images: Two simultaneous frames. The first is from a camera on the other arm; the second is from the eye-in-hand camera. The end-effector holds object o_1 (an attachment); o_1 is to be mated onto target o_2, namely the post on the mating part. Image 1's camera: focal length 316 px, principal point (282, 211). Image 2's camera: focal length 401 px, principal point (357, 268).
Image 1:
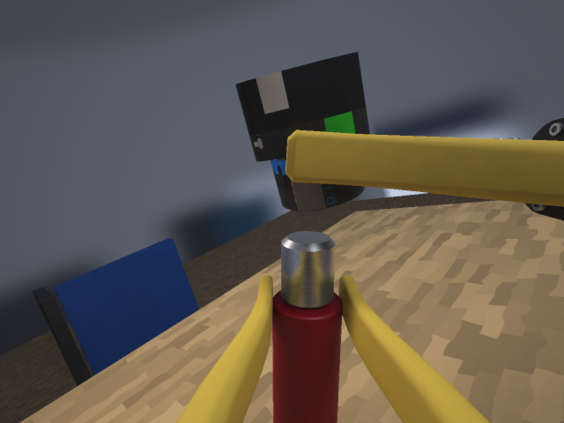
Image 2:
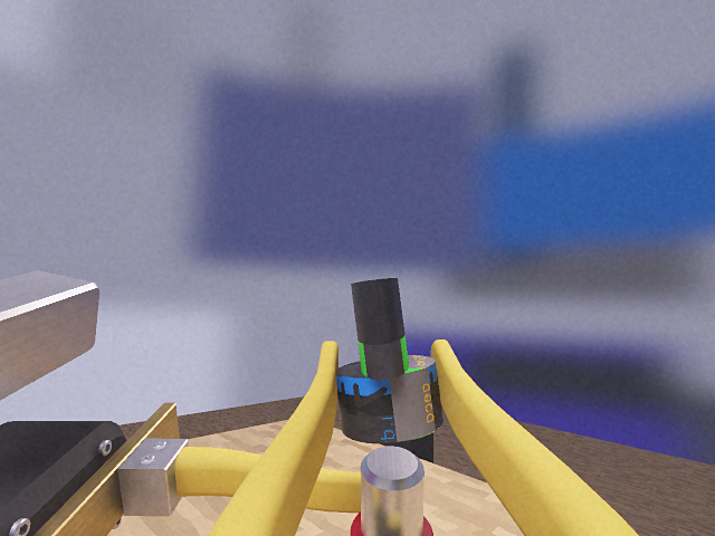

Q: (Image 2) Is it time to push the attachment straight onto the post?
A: Not yet. Swing the attachment's tail end 8° right and 13° to the near side, pivoting on its leading end. Move the attachment 4.3 mm to the far side. Then slide it straight on.
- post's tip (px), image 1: (308, 237)
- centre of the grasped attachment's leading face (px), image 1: (322, 194)
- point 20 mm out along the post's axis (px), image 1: (309, 178)
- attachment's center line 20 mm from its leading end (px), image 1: (309, 134)
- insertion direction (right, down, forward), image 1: [0.00, 0.98, 0.22]
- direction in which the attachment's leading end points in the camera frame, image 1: [0.24, 0.91, 0.33]
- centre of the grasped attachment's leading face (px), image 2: (392, 424)
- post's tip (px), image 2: (392, 461)
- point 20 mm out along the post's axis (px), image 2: (392, 398)
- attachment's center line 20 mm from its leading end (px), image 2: (383, 350)
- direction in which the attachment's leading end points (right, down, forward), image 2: [0.12, 0.99, -0.06]
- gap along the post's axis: 14.7 mm
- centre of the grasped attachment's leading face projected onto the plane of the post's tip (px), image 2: (391, 472)
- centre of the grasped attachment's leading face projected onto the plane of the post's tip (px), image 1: (321, 237)
